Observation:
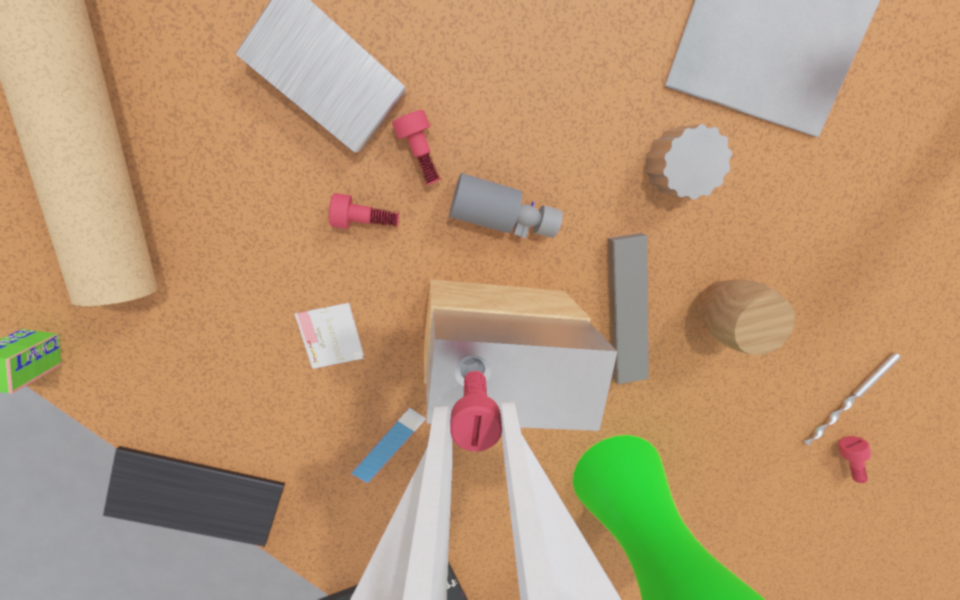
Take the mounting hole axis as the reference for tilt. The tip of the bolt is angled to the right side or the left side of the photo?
It is angled to the right side.
